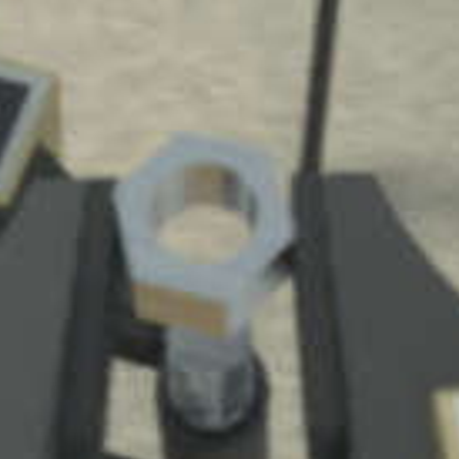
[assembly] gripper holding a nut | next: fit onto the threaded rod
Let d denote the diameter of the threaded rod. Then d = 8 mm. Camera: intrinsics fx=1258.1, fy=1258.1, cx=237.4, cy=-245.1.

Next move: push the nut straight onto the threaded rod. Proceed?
Yes. It's lined up and straight, so slide it straight on.
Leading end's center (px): [205, 253]
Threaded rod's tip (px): [209, 328]
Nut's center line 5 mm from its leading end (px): [204, 223]
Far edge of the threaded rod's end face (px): [207, 285]
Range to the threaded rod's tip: 12.3 cm
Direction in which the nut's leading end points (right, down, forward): [0.01, 0.74, 0.67]
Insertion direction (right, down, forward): [0.01, 0.74, 0.67]
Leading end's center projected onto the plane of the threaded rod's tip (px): [209, 329]
